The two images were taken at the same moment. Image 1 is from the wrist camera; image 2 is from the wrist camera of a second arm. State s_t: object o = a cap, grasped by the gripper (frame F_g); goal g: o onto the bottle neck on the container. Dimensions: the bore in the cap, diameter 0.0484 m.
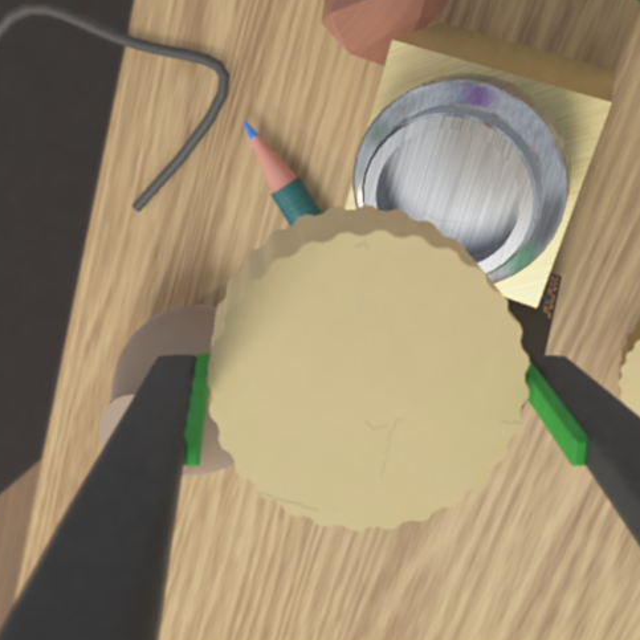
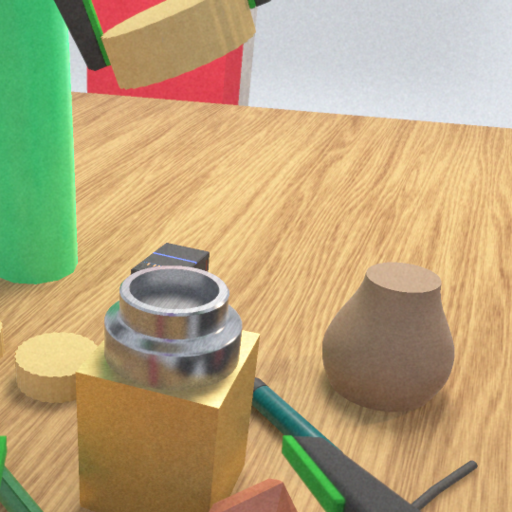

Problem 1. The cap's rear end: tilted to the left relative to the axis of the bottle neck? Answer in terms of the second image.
Yes
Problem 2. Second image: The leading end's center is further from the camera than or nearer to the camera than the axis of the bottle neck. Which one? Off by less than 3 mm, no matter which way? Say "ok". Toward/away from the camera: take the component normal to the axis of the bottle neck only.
Further
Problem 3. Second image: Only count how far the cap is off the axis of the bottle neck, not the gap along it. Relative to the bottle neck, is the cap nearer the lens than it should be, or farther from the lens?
Farther
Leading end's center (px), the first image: (356, 345)
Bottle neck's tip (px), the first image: (445, 200)
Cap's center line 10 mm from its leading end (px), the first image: (362, 366)
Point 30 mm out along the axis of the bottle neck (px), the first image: (424, 228)
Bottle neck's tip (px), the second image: (173, 287)
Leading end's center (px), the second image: (185, 58)
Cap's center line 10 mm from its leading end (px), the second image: (177, 31)
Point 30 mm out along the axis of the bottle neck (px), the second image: (177, 223)
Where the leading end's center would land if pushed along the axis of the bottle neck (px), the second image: (174, 282)
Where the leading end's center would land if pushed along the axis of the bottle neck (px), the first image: (445, 218)
